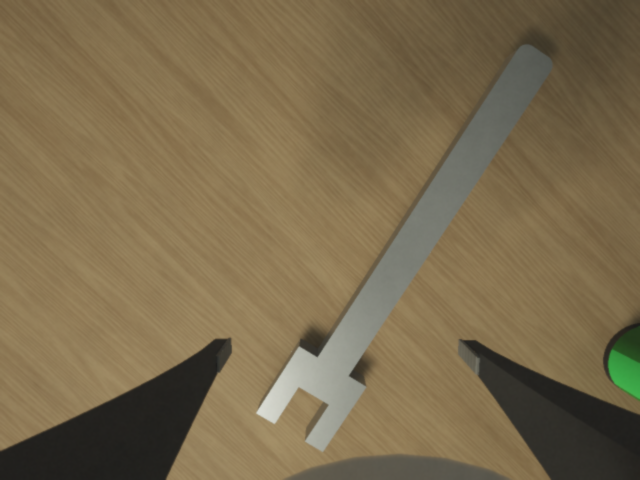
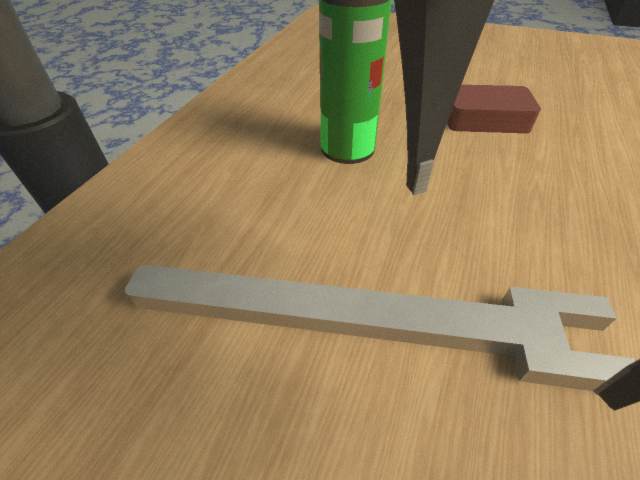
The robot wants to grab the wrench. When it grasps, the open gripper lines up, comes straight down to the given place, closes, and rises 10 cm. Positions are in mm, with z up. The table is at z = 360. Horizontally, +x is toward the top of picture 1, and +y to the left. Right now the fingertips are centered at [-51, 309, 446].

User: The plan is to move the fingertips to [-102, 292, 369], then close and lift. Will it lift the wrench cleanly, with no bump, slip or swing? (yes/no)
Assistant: no

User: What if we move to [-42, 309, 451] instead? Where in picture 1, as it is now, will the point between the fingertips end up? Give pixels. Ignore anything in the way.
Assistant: [345, 331]

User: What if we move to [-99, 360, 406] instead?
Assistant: [254, 395]

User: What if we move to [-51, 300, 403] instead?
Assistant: [355, 315]

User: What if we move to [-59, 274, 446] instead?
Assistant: [419, 363]

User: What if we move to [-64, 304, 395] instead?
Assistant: [348, 332]

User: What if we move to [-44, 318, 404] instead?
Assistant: [325, 304]

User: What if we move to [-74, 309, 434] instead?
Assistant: [342, 380]
